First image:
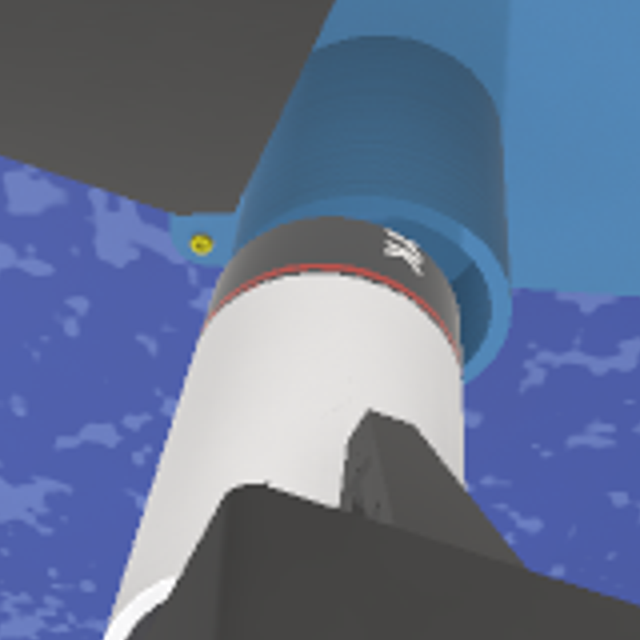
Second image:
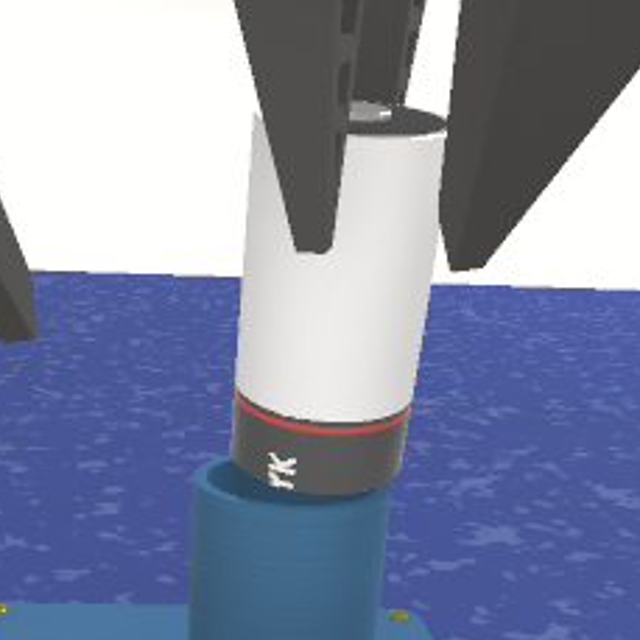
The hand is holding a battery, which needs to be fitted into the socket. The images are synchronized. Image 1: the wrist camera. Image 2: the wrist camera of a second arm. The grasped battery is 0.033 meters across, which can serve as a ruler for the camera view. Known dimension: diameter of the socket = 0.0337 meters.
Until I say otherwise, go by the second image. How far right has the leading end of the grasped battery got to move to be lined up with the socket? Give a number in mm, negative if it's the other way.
-4.3
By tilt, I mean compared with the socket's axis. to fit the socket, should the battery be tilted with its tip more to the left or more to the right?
right
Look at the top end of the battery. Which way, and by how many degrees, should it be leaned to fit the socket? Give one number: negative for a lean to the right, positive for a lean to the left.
+2°
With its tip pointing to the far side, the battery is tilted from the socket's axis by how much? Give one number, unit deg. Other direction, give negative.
10
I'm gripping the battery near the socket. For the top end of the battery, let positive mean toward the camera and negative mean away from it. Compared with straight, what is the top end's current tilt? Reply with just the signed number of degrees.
10
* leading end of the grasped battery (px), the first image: (334, 327)
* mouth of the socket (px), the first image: (366, 312)
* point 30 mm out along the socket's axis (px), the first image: (353, 484)
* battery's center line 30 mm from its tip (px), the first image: (313, 473)
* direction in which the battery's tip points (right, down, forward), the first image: [0.09, -0.56, 0.82]
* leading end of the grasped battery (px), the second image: (315, 455)
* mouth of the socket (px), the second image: (291, 478)
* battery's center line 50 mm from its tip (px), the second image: (346, 186)
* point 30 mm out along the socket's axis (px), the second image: (302, 323)
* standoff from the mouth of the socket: 5.3 mm
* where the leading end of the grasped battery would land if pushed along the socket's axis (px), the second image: (313, 481)
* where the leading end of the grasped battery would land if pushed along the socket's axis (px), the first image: (337, 300)
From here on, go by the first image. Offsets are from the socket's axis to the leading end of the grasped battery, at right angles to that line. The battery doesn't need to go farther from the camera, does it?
Yes, it does.
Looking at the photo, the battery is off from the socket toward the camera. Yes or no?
Yes
